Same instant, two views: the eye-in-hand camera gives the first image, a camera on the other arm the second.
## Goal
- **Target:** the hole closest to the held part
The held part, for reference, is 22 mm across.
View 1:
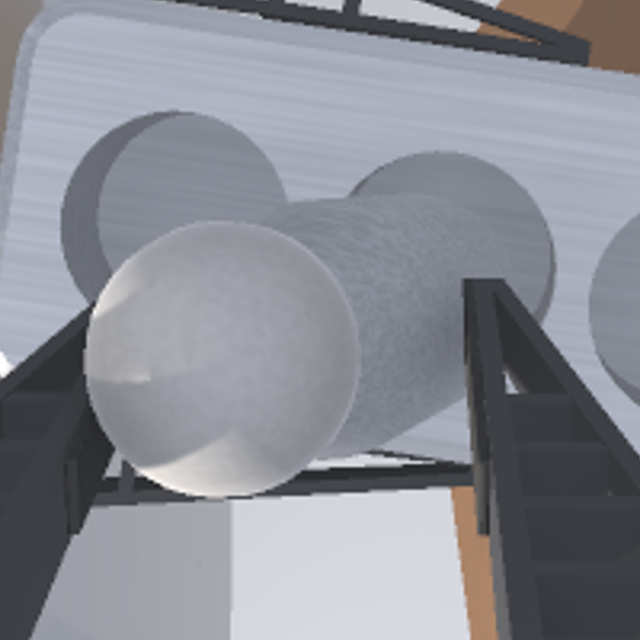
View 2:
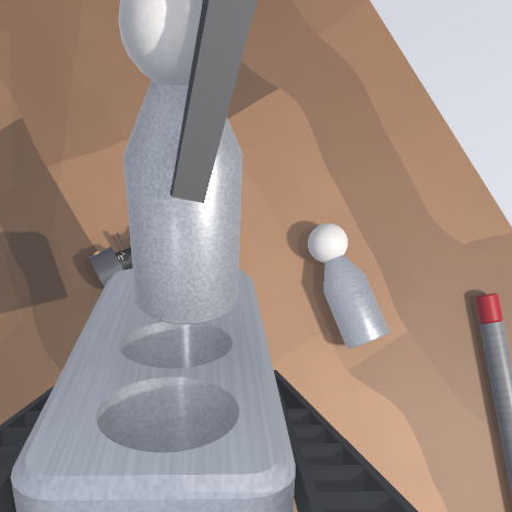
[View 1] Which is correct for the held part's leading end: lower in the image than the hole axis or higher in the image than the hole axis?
Lower
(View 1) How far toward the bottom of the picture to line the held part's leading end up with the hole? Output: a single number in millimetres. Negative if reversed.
-2.4
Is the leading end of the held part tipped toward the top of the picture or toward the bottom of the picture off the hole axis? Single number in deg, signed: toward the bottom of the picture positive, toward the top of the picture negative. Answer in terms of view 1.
1
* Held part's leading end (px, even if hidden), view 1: (415, 301)
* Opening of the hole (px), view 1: (439, 268)
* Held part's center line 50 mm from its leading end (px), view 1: (237, 353)
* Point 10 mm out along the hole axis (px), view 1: (435, 276)
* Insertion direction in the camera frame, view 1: [0.04, 0.00, 1.00]
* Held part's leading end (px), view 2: (186, 296)
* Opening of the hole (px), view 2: (176, 342)
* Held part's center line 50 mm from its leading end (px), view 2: (180, 41)
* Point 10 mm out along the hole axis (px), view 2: (175, 301)
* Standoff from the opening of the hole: 11.7 mm
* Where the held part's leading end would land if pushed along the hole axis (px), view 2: (187, 345)
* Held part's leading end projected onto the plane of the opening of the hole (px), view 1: (420, 289)
